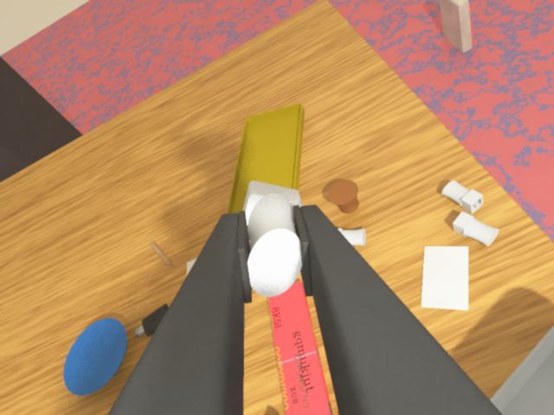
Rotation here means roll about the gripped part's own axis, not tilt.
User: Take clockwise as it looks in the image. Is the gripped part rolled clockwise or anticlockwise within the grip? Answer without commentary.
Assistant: clockwise

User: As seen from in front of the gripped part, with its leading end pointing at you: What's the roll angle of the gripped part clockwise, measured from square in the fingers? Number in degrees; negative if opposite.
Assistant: -19

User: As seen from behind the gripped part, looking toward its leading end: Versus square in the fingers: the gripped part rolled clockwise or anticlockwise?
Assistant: clockwise

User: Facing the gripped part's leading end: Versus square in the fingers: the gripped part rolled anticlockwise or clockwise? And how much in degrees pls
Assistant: anticlockwise, 19°
